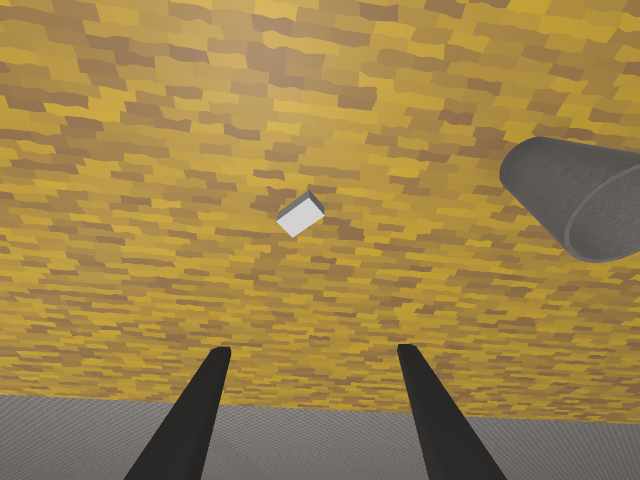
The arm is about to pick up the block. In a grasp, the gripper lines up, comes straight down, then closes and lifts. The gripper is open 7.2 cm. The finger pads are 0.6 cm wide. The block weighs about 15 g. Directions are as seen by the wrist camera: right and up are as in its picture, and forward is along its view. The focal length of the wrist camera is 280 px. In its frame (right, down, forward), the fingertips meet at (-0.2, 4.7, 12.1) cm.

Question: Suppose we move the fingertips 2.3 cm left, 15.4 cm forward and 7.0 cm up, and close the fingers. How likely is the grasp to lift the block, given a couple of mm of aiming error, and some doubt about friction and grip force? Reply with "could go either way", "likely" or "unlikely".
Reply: could go either way

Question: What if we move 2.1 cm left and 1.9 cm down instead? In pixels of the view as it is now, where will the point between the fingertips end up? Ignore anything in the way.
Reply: (266, 393)

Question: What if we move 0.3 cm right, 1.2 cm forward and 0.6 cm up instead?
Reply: (320, 326)

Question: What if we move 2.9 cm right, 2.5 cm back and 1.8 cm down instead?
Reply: (396, 428)

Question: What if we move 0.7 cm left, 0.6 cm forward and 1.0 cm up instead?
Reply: (299, 320)

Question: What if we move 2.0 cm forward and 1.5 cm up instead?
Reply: (315, 302)

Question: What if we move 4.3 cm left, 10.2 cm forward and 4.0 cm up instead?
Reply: (262, 249)

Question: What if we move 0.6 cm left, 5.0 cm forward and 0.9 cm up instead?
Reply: (305, 302)

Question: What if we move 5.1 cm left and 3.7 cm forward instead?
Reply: (225, 323)
